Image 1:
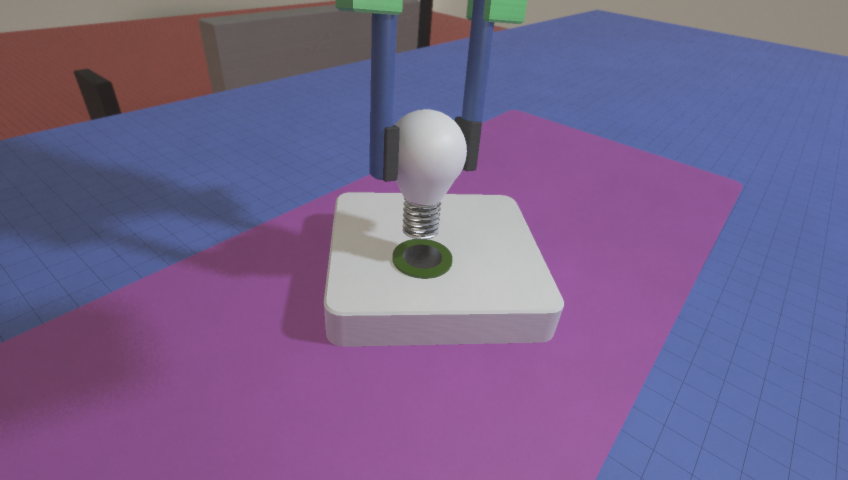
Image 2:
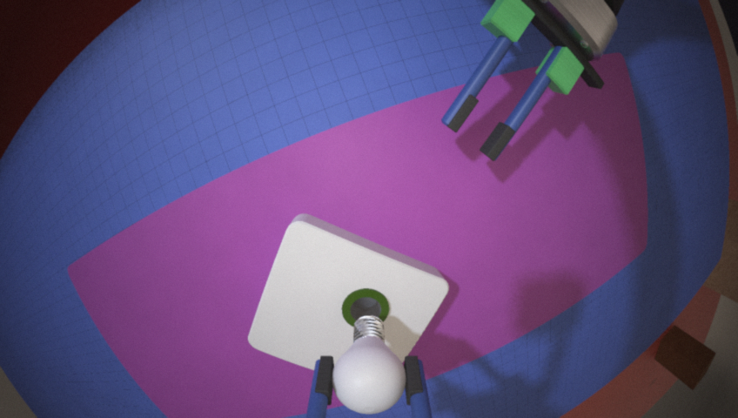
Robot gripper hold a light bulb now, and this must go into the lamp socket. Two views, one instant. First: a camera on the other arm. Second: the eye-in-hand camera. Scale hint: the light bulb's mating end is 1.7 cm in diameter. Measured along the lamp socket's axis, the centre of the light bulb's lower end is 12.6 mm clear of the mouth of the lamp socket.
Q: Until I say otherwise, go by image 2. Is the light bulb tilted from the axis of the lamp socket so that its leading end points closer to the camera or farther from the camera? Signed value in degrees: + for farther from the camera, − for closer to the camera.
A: -8
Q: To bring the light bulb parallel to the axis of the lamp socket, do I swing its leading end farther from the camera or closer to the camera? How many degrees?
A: 8 deg farther
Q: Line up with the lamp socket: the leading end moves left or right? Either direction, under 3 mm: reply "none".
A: none
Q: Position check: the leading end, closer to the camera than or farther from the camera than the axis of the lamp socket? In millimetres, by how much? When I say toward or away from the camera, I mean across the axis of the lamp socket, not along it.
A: 2.4 mm farther
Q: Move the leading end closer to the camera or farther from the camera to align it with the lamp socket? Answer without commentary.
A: Closer
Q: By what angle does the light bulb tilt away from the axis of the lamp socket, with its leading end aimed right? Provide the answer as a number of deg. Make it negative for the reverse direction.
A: +6
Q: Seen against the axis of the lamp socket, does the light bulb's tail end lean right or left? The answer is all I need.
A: Left
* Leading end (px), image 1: (420, 232)
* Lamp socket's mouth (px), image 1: (422, 256)
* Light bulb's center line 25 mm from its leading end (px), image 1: (424, 179)
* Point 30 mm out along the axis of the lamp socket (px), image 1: (427, 201)
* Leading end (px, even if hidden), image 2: (369, 325)
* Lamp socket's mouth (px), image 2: (365, 310)
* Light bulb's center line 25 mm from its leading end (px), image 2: (369, 359)
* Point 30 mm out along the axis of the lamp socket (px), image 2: (370, 341)
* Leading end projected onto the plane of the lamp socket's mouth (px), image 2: (367, 313)
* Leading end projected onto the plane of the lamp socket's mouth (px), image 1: (418, 254)
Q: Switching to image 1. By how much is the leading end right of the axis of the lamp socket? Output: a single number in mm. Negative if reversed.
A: -2.0
